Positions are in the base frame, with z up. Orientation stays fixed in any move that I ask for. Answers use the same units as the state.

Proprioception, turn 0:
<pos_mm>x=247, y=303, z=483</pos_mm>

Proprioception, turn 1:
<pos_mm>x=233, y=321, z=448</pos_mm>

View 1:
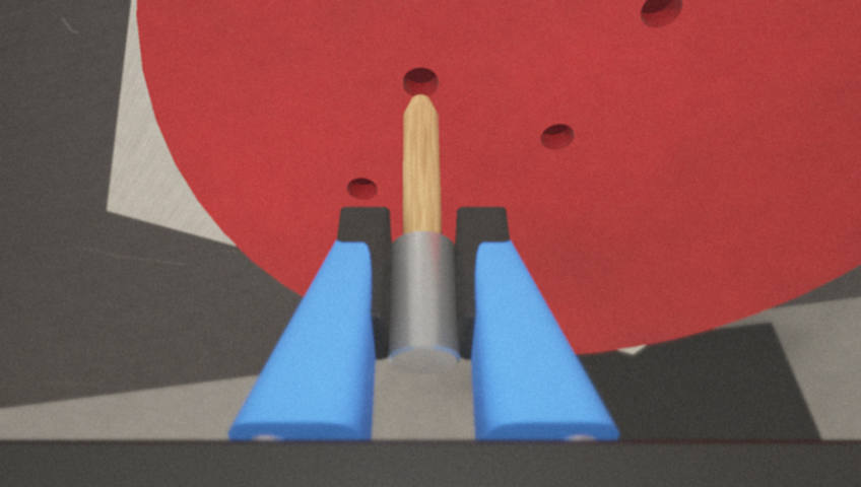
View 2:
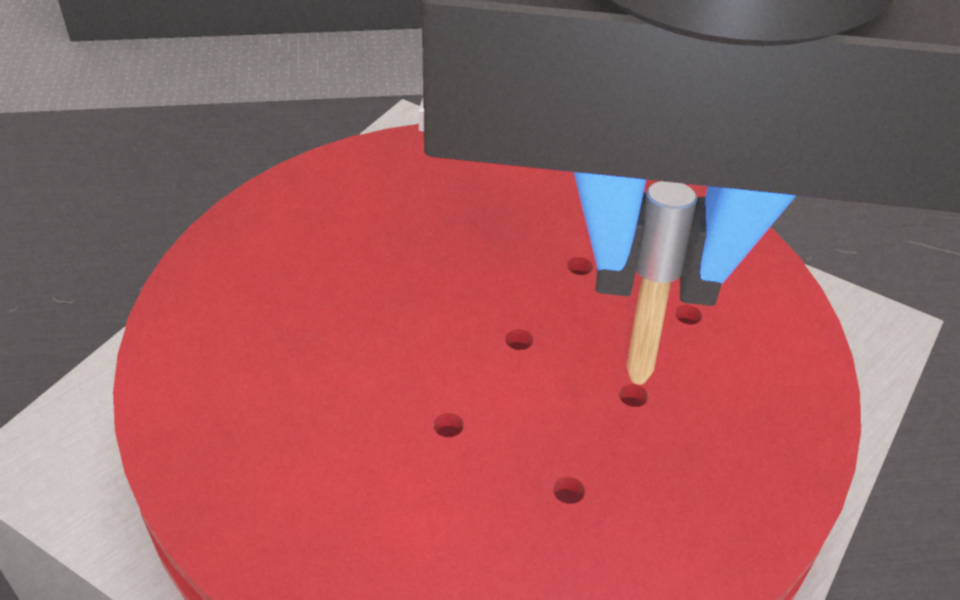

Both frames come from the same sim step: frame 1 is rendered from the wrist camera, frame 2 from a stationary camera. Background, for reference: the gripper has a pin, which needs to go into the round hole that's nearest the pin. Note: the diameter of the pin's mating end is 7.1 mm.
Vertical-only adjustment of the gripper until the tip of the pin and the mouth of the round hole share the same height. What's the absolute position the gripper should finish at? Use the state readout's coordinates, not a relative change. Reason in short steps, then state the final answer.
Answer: Now at x=233, y=321, z=448
Move by x=0, y=0, z=-9
x: 233 + 0 = 233
y: 321 + 0 = 321
z: 448 - 9 = 439
So: x=233, y=321, z=439
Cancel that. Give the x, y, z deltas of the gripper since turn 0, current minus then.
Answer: x=-14, y=18, z=-35
